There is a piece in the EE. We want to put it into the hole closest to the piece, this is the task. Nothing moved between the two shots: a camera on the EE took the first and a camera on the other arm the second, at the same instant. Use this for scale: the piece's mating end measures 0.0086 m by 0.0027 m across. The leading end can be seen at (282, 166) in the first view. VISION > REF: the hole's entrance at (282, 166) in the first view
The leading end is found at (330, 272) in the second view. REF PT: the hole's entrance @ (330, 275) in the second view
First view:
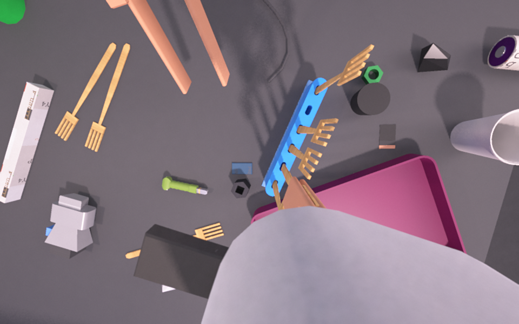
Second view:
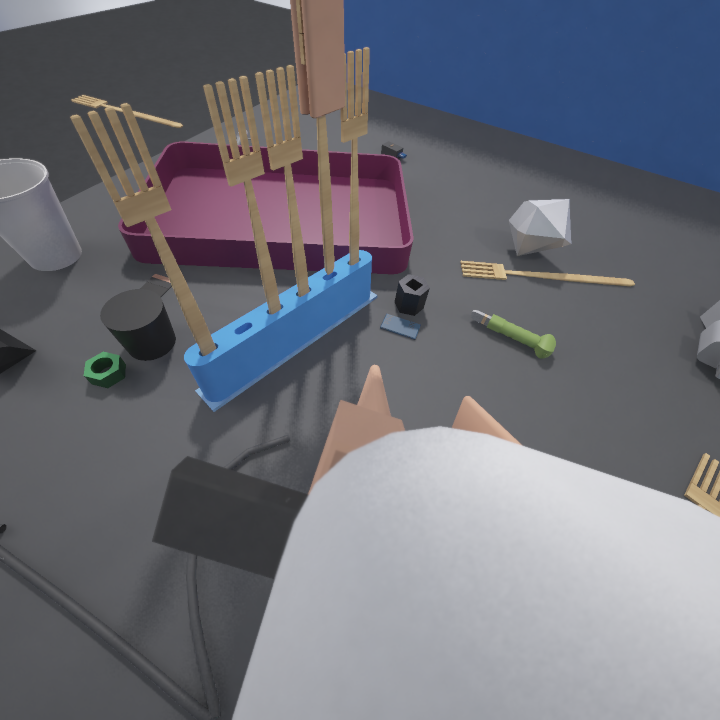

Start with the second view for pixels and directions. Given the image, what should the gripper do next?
Turn the piece 5° clockwise, as seen from its rear end. Then slide it straight in.

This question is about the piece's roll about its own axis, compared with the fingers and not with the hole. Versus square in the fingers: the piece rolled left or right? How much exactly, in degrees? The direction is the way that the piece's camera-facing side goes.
Hard to tell from this view: probably between 24° left and 6° right. I'd look again from closer, or from another side.
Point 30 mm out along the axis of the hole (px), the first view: (285, 171)
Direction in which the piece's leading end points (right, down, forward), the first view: [0.01, -0.16, 0.99]
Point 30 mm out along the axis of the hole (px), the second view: (327, 237)
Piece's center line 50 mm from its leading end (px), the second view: (325, 202)
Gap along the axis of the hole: 2.8 mm
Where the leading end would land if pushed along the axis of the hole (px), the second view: (330, 276)
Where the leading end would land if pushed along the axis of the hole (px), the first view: (282, 166)
